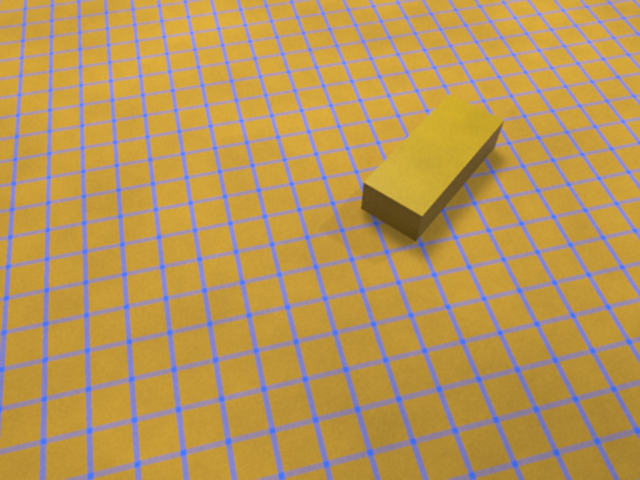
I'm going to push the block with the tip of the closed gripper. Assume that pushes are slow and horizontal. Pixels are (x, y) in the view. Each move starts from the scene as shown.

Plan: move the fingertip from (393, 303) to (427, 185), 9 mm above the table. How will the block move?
It slides along with almost no turn.

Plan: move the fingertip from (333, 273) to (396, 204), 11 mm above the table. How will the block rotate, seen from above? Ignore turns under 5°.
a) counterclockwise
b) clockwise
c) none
c

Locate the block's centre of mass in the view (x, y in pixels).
(433, 163)

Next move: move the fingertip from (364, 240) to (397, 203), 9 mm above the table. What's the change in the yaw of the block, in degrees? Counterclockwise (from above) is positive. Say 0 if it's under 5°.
0

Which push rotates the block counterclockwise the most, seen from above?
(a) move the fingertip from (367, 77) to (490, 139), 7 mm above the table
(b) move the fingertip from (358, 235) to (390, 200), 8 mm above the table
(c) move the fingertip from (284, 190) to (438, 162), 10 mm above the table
(c)
